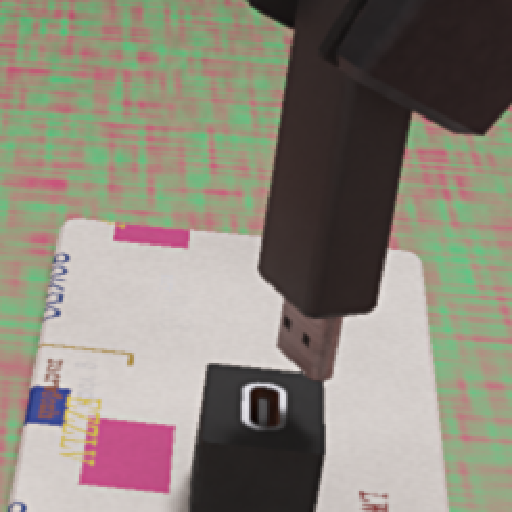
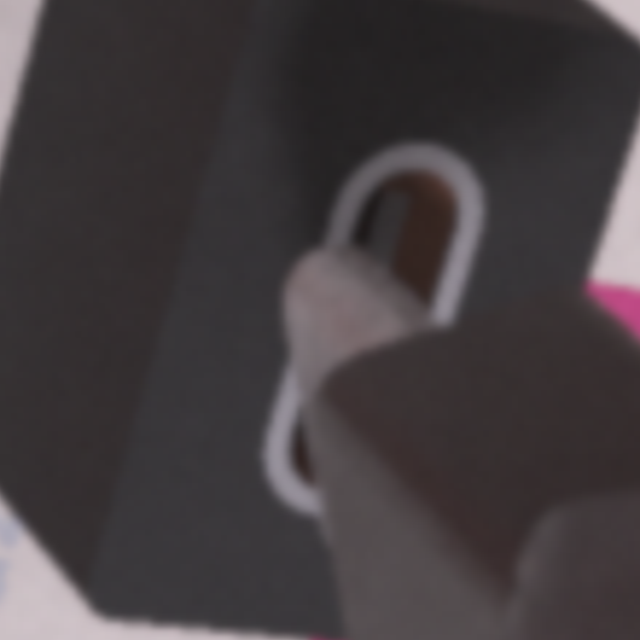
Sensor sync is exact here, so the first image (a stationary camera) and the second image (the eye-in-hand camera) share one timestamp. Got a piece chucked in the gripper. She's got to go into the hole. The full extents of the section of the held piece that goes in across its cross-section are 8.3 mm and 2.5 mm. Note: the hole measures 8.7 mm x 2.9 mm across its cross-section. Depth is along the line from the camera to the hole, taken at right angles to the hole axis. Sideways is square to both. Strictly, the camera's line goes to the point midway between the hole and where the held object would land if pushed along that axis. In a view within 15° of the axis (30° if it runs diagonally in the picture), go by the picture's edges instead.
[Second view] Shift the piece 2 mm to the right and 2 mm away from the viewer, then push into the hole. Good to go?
No. Turn the piece 27 degrees clockwise, as seen from its tail end. Then make that move, and guide it straight in.
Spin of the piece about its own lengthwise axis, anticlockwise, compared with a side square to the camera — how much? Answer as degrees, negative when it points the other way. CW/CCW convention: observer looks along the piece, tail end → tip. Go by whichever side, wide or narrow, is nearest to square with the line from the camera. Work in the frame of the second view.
-30
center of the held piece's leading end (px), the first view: [303, 363]
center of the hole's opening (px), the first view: [264, 406]
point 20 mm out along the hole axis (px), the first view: [296, 204]
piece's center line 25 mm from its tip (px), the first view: [347, 100]
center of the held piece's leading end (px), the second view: [348, 401]
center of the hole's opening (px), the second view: [372, 332]
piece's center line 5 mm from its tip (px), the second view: [438, 494]
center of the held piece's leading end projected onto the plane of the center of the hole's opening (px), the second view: [267, 318]
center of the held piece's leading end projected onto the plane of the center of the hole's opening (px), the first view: [296, 410]
